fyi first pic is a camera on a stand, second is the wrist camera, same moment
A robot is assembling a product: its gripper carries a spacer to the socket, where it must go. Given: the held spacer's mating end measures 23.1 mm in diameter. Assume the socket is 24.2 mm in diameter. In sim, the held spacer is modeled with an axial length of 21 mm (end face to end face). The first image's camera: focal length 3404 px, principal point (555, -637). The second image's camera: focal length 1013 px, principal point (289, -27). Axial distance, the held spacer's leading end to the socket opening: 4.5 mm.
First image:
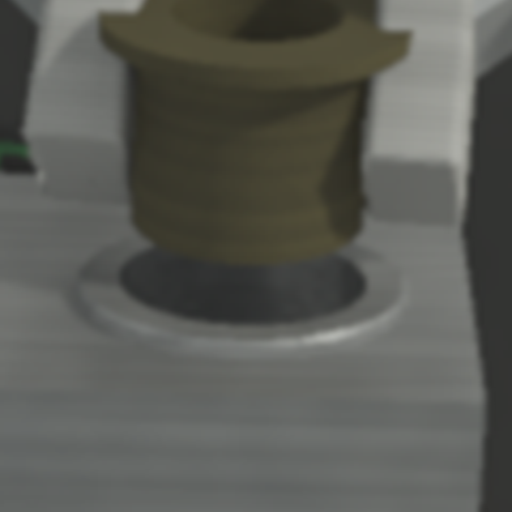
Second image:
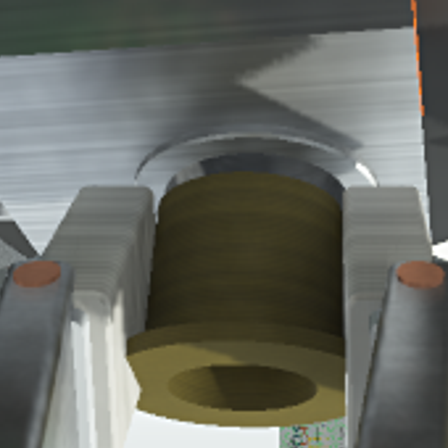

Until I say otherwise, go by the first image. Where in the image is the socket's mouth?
(243, 279)
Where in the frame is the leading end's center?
(247, 217)
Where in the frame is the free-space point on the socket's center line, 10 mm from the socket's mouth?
(248, 178)
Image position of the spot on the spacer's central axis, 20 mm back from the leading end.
(257, 21)
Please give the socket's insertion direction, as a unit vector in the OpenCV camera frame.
[-0.06, 0.99, 0.09]
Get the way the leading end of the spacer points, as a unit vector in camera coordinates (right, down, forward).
[-0.06, 0.99, 0.14]
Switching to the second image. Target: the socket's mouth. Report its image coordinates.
(256, 201)
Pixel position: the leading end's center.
(250, 215)
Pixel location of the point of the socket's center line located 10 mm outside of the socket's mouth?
(253, 273)
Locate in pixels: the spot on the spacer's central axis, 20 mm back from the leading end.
(242, 380)
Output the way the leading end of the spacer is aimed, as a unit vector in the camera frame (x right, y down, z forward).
[0.02, -0.78, 0.63]
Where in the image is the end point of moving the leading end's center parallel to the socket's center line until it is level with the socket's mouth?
(251, 183)
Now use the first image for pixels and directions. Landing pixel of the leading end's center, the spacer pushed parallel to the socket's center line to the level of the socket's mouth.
(245, 261)
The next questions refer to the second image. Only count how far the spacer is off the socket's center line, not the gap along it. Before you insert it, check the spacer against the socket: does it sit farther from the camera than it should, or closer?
Closer
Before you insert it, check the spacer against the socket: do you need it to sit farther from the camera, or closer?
Farther
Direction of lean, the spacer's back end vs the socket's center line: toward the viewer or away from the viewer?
away
